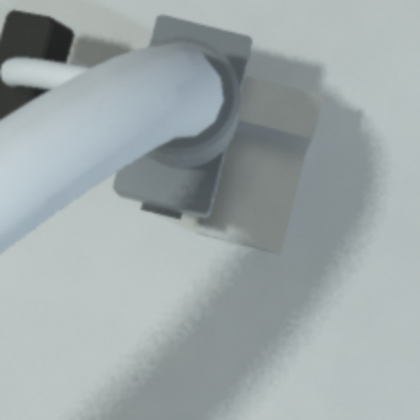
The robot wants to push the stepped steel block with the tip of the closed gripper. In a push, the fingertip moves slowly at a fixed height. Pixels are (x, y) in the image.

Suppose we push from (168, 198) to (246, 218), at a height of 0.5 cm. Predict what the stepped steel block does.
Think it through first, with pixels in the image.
In the image, it goes mostly right.
The center of mass is at (262, 144). Projected to the push's height, it's at (261, 148).
The push's line passes below the center of mass.
Pushing right, below the center of mass, turns it counterclockwise.
Answer: It slides, and turns counterclockwise by about 30° (seen from above).
